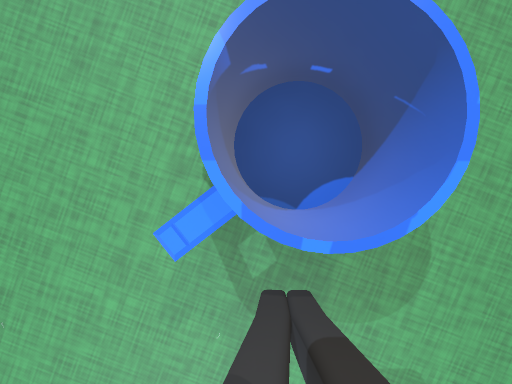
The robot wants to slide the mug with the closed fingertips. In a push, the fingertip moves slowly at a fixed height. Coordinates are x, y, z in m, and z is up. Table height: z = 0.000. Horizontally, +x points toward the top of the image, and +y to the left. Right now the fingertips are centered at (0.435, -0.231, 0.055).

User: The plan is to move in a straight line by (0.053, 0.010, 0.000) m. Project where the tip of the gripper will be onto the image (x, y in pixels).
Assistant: (259, 172)

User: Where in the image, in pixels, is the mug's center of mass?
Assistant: (296, 146)

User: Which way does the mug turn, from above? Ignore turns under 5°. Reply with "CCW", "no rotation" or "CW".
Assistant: CW

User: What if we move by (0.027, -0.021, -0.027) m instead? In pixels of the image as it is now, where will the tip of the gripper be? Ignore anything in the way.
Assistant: (325, 226)

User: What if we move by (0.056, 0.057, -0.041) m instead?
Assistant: (171, 167)

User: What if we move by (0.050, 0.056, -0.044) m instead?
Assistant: (176, 180)

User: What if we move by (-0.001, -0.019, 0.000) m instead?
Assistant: (333, 309)

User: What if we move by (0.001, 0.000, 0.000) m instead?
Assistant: (286, 304)

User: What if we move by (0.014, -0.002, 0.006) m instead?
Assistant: (293, 277)
